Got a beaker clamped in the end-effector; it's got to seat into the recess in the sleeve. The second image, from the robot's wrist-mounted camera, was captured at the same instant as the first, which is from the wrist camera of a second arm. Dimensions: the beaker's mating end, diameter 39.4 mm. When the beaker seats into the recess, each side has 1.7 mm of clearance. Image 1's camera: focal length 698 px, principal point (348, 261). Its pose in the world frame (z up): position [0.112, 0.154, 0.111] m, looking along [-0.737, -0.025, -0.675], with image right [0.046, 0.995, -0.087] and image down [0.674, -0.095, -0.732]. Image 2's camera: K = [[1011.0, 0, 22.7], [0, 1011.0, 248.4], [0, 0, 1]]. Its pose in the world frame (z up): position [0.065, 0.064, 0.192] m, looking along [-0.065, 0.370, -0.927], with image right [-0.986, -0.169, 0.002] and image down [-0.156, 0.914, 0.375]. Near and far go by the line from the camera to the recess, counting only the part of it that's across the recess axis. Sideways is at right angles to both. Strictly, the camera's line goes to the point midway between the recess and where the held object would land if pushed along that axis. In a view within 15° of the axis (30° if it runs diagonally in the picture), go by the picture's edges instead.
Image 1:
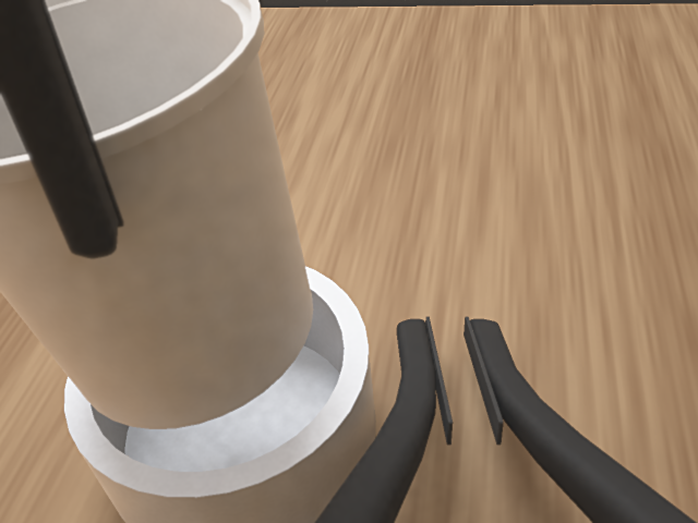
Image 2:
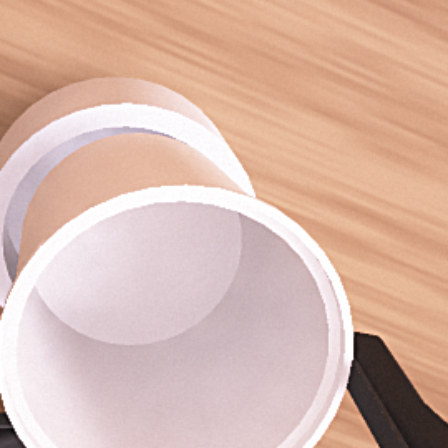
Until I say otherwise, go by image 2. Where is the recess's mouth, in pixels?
(119, 240)
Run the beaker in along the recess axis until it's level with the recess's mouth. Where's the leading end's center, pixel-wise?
(129, 229)
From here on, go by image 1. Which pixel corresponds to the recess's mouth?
(217, 357)
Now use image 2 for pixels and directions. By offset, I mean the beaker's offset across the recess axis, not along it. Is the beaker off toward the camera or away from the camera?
toward the camera
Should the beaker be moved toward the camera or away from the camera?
away from the camera
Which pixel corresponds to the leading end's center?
(133, 244)
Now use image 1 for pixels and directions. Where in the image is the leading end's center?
(194, 324)
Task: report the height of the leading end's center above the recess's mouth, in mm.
7.1 mm
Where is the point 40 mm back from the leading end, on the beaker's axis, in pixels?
(95, 112)
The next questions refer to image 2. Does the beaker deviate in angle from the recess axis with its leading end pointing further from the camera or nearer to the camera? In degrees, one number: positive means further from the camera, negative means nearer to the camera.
+4
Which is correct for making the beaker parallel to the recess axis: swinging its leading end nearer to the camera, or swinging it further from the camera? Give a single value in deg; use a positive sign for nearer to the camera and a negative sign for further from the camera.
+4
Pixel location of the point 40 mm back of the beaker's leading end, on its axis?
(165, 333)
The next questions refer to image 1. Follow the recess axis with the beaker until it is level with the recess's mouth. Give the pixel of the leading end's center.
(204, 353)
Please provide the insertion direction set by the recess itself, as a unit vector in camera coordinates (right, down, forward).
[0.09, 0.73, 0.68]
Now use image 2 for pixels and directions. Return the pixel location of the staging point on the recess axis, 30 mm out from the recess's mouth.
(137, 312)
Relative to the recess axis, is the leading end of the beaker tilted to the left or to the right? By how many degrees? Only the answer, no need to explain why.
left, 1°
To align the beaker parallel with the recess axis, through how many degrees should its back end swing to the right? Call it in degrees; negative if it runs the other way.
-1
